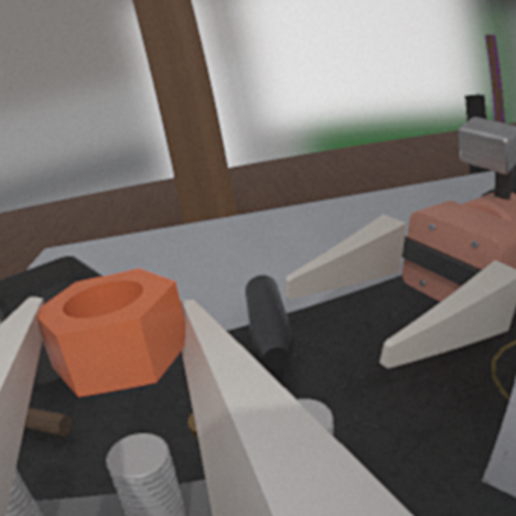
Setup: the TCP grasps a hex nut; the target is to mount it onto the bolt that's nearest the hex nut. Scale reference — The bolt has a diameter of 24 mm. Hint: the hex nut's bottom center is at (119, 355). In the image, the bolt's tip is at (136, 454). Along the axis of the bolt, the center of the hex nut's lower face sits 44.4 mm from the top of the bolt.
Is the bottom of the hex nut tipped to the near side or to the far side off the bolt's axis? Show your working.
If it were straight, the hex nut would be seen about 58° from end-on
It's seen about 61° from end-on
Its top leans 61 - 58 = 3° to the far side, so its bottom points to the near side
Answer: Near side

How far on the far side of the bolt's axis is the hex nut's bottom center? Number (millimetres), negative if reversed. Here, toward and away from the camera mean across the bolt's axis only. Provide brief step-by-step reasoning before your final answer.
Bottom at (119, 355), bolt at (136, 454)
Gap along the axis ≈ 44.4 mm
Pushed straight on, it lands at (148, 452)
Its miss has a component of 1.4 px to the near side
Scale that way ≈ 1.86 px/mm
Offset = 1.4 / 1.86 = 0.8 mm
Answer: -0.8
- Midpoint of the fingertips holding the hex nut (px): (111, 314)
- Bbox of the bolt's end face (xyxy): [108, 434, 166, 475]
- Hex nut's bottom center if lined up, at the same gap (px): (106, 358)
